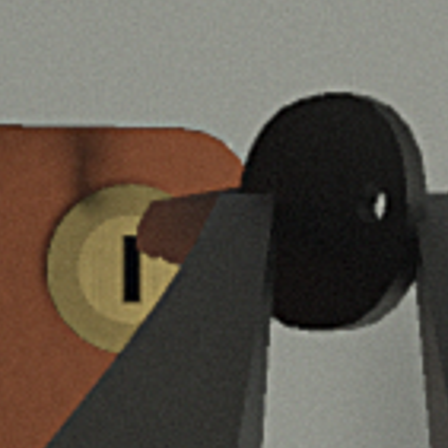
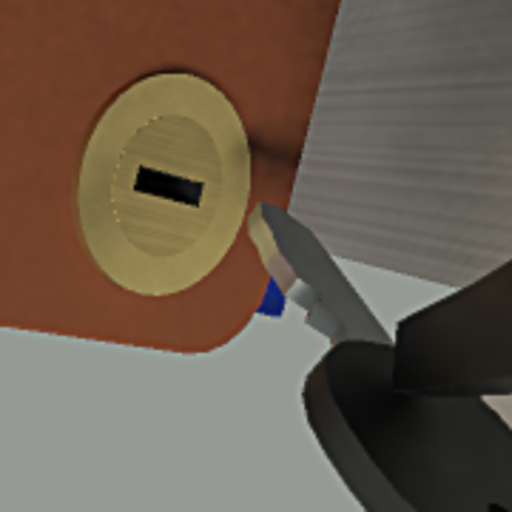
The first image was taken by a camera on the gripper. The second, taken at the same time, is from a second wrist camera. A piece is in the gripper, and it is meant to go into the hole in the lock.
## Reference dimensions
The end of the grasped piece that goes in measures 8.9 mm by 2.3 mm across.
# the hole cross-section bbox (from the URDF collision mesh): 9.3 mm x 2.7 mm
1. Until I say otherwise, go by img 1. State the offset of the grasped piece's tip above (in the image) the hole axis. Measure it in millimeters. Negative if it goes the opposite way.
3.5
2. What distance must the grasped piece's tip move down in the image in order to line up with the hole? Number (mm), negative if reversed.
3.5
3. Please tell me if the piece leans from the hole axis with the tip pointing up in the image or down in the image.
Down
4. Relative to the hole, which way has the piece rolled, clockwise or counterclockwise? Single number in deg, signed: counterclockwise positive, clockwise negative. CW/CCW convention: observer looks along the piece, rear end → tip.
0
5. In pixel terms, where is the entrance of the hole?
x=131, y=269
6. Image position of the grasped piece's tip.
x=143, y=238
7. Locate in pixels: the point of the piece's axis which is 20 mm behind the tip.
x=246, y=223
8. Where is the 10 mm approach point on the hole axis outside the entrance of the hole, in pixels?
x=140, y=265
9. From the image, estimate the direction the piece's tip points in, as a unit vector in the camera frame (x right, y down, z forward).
[-0.72, 0.08, 0.69]
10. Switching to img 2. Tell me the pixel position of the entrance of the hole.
x=169, y=186
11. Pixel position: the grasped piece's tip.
x=262, y=212
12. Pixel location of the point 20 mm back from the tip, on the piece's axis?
x=363, y=353
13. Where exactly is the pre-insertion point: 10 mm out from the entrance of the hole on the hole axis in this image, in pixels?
x=232, y=201
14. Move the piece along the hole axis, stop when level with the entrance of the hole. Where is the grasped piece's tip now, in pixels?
x=192, y=195
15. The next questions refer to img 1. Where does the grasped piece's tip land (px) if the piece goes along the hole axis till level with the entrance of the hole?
x=133, y=243
